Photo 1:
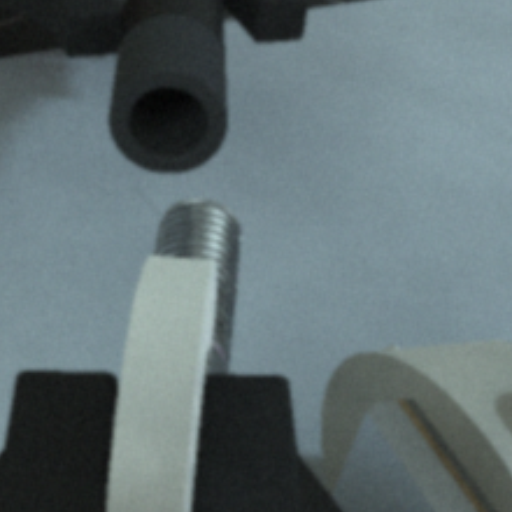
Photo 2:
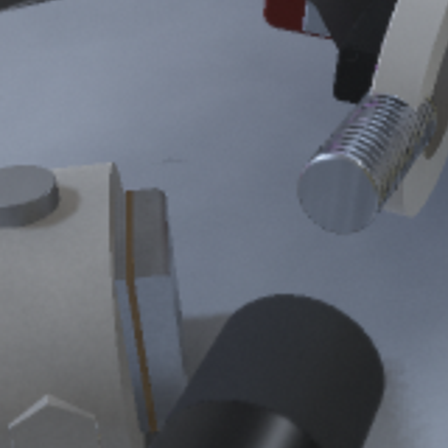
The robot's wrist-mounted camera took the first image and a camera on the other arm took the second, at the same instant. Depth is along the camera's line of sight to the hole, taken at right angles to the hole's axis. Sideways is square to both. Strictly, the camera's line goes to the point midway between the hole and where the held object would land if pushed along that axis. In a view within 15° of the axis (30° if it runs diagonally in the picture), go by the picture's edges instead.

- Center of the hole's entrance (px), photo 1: (168, 124)
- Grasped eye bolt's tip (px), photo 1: (200, 231)
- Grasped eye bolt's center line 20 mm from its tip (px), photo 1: (183, 341)
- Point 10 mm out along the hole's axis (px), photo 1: (166, 161)
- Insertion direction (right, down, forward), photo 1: [0.00, -0.62, 0.78]
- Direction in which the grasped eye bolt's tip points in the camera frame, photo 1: [0.08, -0.61, 0.79]
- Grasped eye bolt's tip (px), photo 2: (337, 195)
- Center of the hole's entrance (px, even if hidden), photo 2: (300, 369)
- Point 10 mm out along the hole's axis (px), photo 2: (326, 316)
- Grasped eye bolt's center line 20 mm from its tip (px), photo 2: (390, 127)
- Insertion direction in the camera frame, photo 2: [-0.30, 0.60, -0.75]
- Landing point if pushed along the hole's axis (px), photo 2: (258, 334)
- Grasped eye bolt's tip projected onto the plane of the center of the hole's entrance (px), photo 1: (200, 107)
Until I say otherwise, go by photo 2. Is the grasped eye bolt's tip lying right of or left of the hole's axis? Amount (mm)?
5 mm left
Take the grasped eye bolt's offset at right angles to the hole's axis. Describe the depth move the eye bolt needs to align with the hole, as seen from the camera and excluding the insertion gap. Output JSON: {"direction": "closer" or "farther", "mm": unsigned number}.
{"direction": "farther", "mm": 1}
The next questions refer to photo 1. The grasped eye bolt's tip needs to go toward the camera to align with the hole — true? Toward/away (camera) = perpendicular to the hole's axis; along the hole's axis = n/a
No
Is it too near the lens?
Yes
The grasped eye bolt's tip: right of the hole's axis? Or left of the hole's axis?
Right
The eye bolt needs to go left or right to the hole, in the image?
Left
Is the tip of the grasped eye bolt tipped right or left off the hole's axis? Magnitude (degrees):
4.9° right
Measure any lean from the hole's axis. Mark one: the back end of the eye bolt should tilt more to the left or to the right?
right
